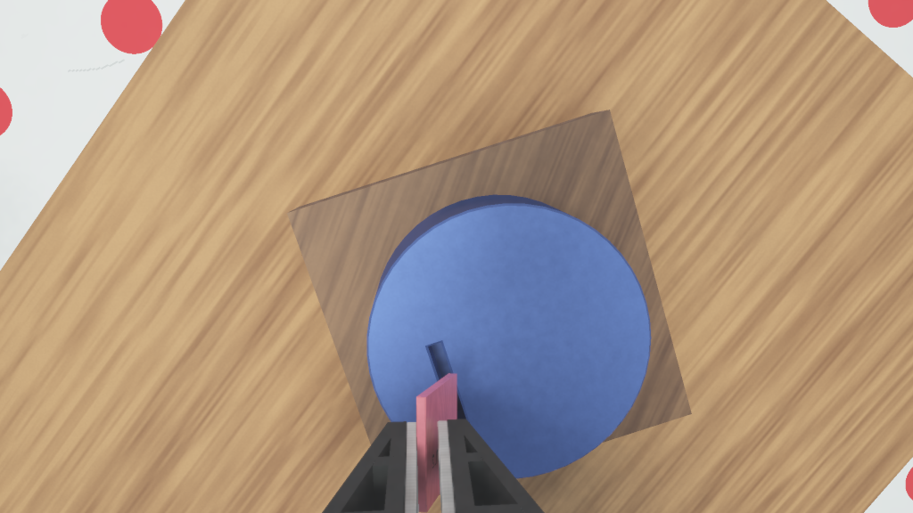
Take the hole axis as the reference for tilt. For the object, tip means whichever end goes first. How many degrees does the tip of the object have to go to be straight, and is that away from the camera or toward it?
12°, toward the camera
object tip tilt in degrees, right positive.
13
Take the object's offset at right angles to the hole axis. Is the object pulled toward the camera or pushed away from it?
pushed
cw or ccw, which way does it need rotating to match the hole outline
ccw
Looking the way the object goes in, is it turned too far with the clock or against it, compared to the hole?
With it
